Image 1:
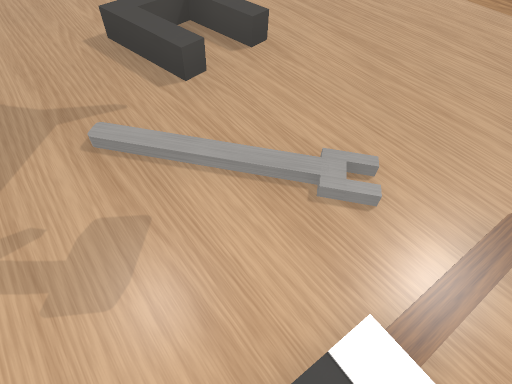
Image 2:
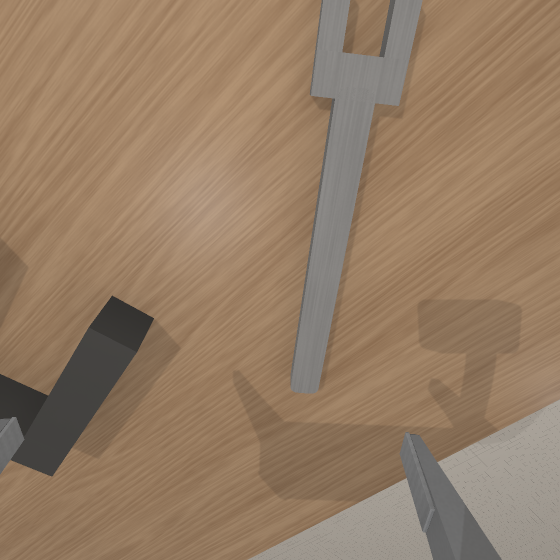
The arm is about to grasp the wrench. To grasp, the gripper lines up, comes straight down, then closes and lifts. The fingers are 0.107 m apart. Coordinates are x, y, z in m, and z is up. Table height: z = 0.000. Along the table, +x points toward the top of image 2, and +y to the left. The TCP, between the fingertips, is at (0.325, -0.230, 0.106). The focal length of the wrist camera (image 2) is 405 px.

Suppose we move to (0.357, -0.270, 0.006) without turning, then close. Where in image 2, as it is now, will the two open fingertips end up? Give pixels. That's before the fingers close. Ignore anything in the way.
(211, 207) and (443, 217)

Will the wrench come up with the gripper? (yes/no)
yes

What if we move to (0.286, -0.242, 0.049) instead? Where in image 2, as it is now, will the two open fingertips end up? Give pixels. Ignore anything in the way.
(147, 390) and (384, 399)

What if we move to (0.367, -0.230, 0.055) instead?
(69, 221) and (381, 235)

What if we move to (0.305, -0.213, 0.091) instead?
(14, 435) and (331, 447)

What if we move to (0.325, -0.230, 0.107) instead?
(19, 431) and (402, 446)

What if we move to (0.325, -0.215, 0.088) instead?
(6, 382) and (340, 395)

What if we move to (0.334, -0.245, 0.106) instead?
(66, 407) and (460, 422)

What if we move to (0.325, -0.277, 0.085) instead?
(201, 377) and (528, 390)
